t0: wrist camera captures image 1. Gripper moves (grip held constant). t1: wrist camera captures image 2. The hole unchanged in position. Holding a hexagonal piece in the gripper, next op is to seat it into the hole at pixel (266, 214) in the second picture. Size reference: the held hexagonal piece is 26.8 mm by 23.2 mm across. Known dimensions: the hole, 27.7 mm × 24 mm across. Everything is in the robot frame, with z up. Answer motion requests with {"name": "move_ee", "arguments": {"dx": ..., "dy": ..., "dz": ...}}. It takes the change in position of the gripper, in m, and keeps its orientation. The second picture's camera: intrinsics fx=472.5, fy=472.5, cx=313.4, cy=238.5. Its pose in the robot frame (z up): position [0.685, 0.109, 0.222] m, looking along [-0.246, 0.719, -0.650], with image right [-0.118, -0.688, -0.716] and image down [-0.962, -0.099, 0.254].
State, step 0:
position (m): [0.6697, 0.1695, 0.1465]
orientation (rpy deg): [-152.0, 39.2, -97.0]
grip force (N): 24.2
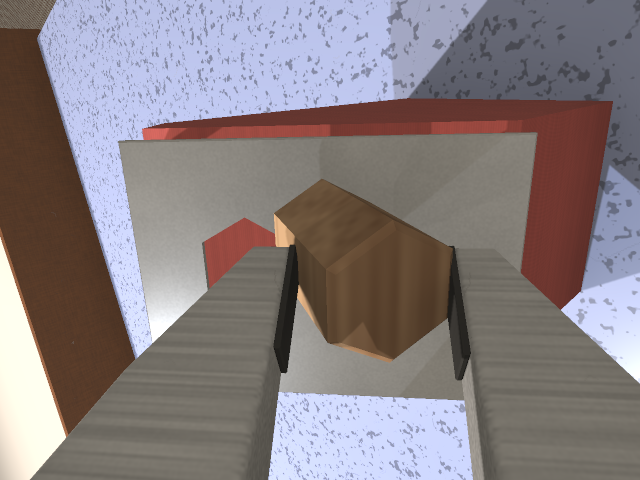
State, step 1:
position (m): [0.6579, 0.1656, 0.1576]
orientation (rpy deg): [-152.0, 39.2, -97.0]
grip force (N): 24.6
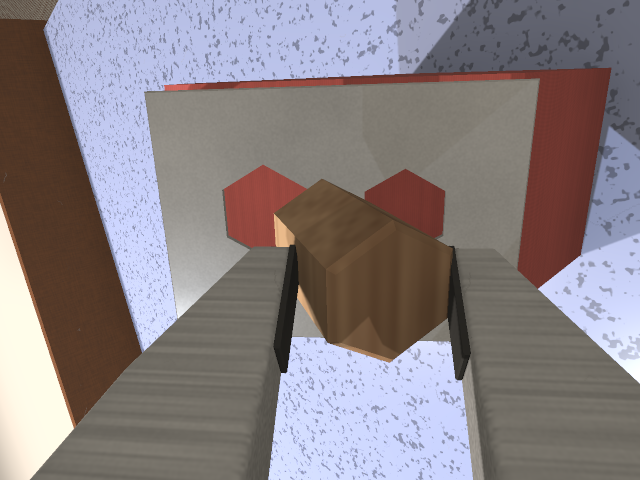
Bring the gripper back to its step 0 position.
{"name": "move_ee", "arguments": {"dx": 0.0118, "dy": 0.0039, "dz": -0.0111}}
